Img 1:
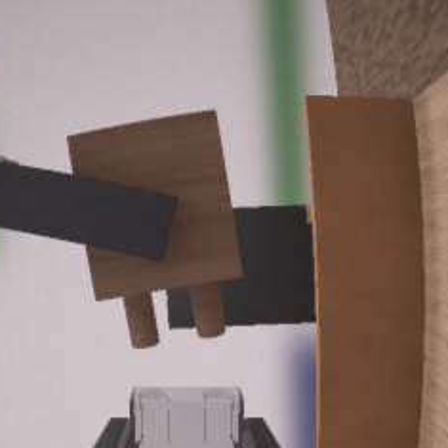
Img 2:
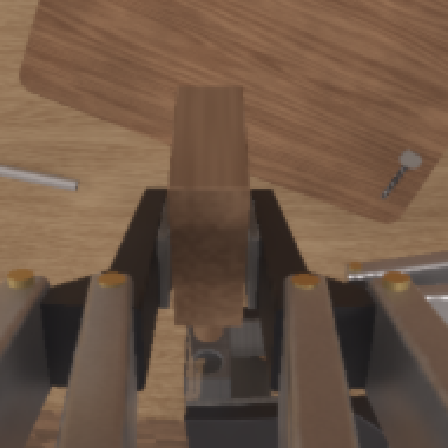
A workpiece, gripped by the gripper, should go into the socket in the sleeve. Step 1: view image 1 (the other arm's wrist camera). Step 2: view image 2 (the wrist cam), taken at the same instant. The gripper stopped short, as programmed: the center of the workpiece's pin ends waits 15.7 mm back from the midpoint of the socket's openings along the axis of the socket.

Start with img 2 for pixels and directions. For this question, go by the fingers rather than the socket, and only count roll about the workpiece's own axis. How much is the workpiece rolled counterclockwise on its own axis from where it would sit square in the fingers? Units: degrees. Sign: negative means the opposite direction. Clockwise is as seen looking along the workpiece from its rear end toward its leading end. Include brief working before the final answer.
Across its leading end, its midline runs from (194, 305) to (222, 305)
Square in the fingers, that would run from (194, 305) to (222, 305)
So it's rolled about 0°
=> 0
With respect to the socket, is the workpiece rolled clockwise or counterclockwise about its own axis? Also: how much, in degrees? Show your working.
Across its leading end, its midline runs from (194, 305) to (222, 305)
Matched to the socket, that would run from (194, 305) to (222, 305)
So it's rolled about 0°
=> 0°
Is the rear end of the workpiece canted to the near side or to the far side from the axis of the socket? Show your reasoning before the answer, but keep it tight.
Leading end at (208, 305)
50 mm back along its center line: (209, 166)
If it were straight, that would be at (208, 147)
The difference has a component of 16.3 px to the near side
At about 2.04 px/mm, that's 16.3 / 2.04 = 8.0 mm
Its rear end leans asin(8.0 / 50) = 9° that way, so its leading end points to the far side
=> Near side
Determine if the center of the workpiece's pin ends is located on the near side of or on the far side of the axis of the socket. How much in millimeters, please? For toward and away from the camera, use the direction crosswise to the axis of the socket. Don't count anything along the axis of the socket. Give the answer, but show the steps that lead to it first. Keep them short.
Img 2: leading end at (208, 305), socket at (207, 338)
Img 1: leading end at (178, 340), socket at (186, 393)
Let g be the gap along the axis, d the offset away from img 2's camera, and s the offset to the right in img 2
s ≈ 0.1 mm
In img 2 it looks 9.5 mm out along the axis: 0.71 g + 0.71 d = 9.5
In img 1 it looks -2.2 mm across the axis (right is positive): 1.0 d = -2.2
Solving: g = 15.6 mm, d = -2.2 mm
=> 2.2 mm to the near side
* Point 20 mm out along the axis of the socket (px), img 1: (186, 325)
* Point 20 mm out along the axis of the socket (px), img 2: (208, 288)
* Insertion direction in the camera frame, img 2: [-0.01, 0.91, 0.42]
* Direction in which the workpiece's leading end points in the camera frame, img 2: [-0.01, 0.83, 0.56]
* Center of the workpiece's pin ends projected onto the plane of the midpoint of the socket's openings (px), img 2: (208, 343)
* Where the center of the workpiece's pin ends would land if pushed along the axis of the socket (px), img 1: (179, 393)
